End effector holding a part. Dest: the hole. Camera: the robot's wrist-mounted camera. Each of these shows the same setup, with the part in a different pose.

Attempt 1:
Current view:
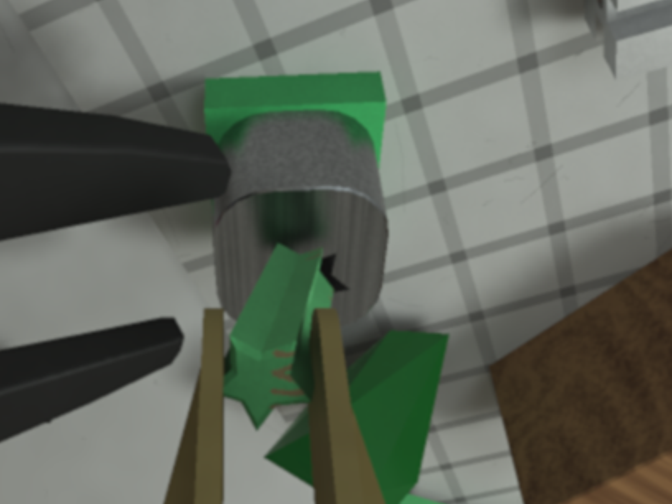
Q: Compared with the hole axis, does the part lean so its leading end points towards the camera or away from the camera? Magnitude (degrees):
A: away, 30.6°

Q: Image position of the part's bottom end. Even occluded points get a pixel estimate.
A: (298, 274)

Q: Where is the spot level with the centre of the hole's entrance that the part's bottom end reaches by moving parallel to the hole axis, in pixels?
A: (297, 257)

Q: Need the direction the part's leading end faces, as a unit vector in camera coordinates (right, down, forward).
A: [0.16, -0.36, 0.92]

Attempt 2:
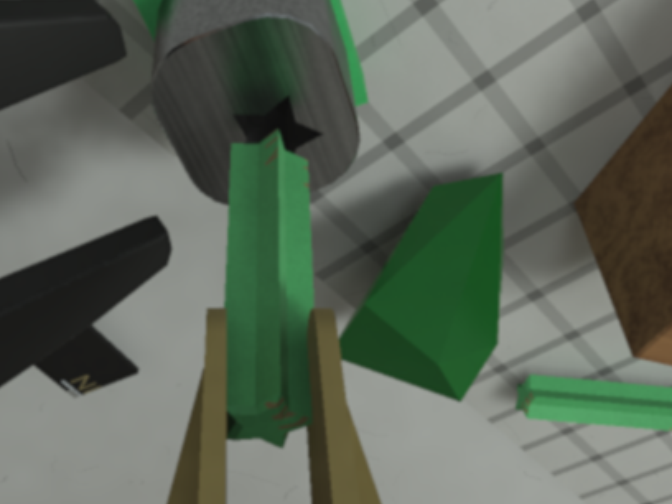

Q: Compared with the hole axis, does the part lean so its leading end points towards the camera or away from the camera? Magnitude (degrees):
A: towards, 0.6°

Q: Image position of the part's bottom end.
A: (266, 158)

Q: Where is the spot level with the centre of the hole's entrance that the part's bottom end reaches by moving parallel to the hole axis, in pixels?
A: (265, 132)

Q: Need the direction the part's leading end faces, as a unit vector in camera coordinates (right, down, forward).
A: [0.03, -0.80, 0.61]

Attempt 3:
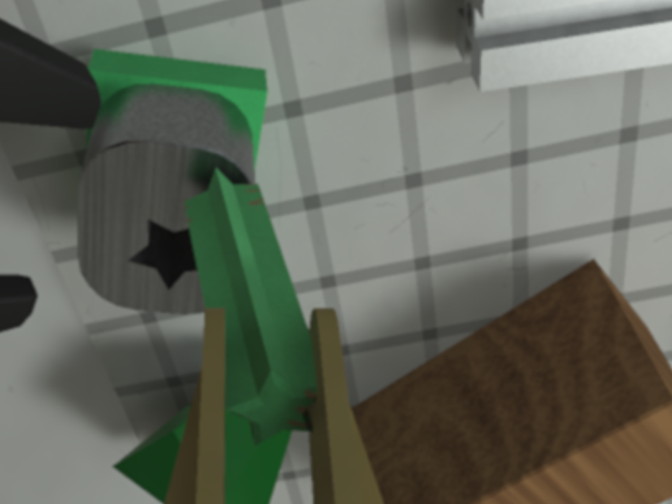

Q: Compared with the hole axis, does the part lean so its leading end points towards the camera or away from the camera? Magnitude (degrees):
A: away, 1.9°

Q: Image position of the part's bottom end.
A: (222, 200)

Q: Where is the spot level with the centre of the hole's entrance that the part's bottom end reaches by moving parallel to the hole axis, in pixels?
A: (222, 193)

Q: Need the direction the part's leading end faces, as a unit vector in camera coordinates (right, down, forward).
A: [-0.14, -0.65, 0.75]

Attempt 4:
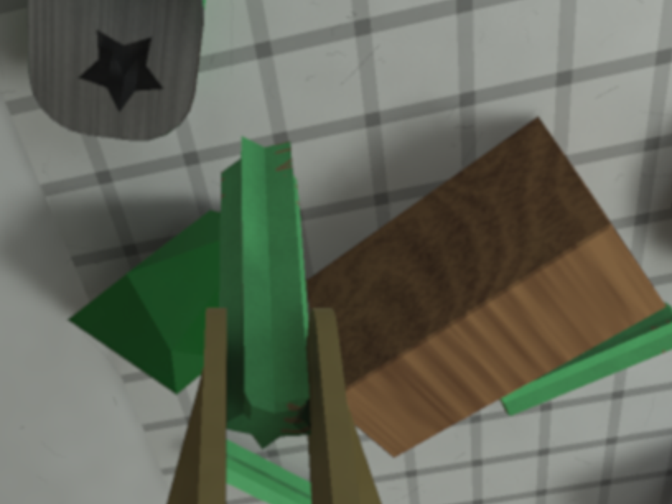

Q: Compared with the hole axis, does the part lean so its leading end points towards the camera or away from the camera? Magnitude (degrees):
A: towards, 8.7°

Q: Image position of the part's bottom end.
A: (260, 162)

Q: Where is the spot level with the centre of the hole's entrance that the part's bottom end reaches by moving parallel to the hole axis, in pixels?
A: (252, 90)

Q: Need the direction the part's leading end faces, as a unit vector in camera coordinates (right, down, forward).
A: [0.00, -0.78, 0.62]

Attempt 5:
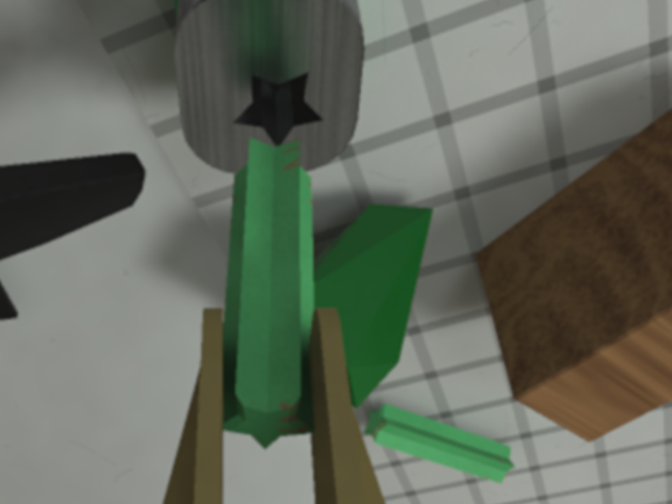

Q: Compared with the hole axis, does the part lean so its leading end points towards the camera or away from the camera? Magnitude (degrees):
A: 0.0°

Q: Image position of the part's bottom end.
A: (273, 162)

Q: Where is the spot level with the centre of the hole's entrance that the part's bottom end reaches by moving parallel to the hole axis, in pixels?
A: (270, 117)

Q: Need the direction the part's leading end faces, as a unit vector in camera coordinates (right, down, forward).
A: [0.05, -0.78, 0.62]

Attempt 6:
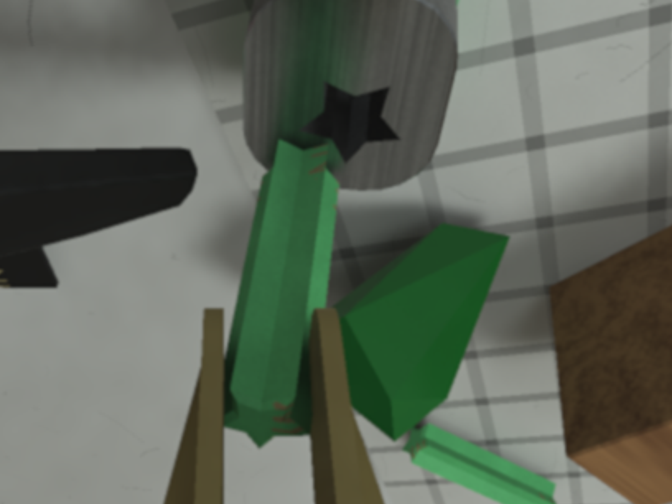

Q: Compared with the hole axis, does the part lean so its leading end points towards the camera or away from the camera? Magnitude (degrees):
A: away, 3.4°

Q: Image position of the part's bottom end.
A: (301, 166)

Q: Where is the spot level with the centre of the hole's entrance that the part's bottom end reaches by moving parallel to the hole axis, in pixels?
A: (302, 164)

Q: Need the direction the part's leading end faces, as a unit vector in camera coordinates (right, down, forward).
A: [0.15, -0.77, 0.62]

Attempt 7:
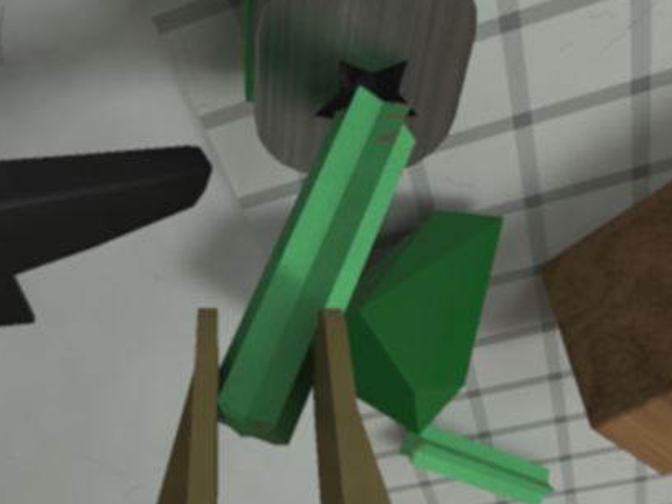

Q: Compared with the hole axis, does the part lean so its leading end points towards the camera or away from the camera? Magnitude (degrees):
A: towards, 13.0°

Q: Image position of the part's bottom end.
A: (380, 113)

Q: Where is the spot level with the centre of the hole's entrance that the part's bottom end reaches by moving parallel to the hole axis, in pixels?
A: (378, 103)

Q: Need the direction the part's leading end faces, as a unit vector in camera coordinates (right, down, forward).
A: [0.39, -0.87, 0.28]

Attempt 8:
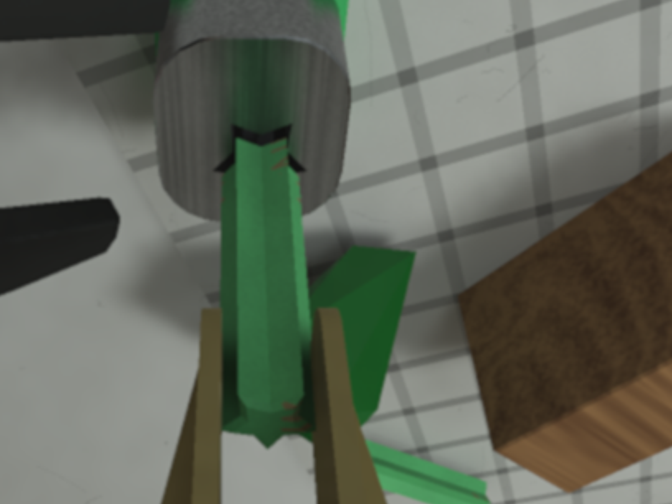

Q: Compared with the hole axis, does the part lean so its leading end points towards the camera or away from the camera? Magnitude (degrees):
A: 0.0°

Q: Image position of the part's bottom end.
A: (260, 162)

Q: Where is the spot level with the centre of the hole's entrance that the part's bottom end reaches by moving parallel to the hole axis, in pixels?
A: (260, 158)

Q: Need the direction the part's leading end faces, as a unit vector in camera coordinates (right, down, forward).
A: [0.00, -0.78, 0.62]
